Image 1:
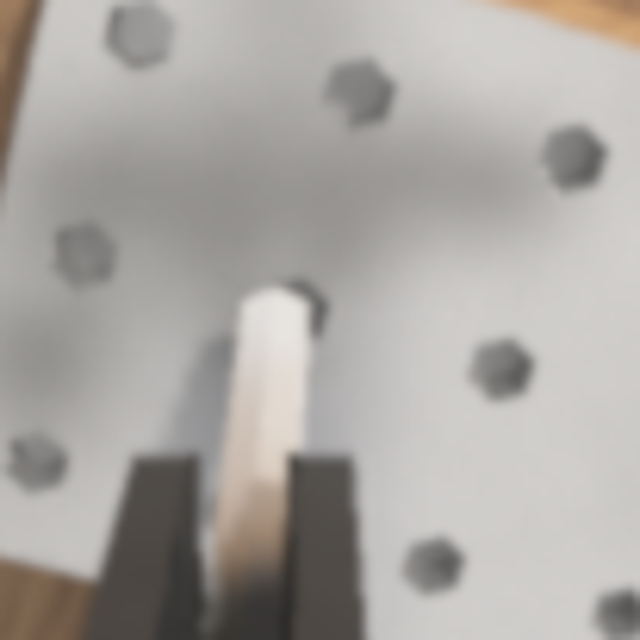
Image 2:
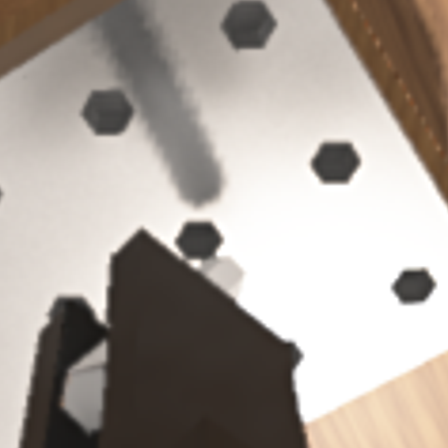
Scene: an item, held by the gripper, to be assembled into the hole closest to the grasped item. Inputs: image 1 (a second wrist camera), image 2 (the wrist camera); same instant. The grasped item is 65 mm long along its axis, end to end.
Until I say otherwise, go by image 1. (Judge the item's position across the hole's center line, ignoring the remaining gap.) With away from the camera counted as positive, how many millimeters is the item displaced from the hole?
-3 mm
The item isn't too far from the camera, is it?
No, it isn't.
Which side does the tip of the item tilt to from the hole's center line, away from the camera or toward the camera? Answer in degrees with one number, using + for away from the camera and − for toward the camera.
-22
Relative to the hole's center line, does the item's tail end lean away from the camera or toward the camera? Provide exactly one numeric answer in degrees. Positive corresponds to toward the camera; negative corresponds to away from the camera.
-22
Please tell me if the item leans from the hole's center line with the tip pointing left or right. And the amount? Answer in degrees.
1° right
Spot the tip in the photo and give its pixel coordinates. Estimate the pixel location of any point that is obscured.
[276, 314]
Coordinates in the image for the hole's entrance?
[295, 311]
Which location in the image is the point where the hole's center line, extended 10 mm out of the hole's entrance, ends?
[294, 337]
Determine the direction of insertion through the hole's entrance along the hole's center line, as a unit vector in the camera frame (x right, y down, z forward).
[0.00, -0.46, 0.89]
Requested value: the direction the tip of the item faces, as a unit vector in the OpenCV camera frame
[0.05, -0.75, 0.66]
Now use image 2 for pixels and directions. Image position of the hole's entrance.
[199, 241]
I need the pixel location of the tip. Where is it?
[224, 277]
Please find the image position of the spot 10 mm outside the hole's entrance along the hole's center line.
[201, 269]
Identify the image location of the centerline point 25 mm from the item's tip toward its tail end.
[186, 313]
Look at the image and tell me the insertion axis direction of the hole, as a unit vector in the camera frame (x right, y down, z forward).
[0.00, -0.47, 0.88]
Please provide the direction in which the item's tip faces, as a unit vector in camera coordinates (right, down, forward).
[0.24, -0.19, 0.95]
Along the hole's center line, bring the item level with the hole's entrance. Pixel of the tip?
[221, 244]
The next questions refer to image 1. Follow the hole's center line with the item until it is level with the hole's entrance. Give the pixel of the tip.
[278, 286]
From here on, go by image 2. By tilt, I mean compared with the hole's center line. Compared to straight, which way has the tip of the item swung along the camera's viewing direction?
Away from the camera
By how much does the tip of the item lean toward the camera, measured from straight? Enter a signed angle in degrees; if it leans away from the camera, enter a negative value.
-18°
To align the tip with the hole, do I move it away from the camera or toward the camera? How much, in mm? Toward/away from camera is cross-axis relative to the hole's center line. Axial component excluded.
1 mm toward
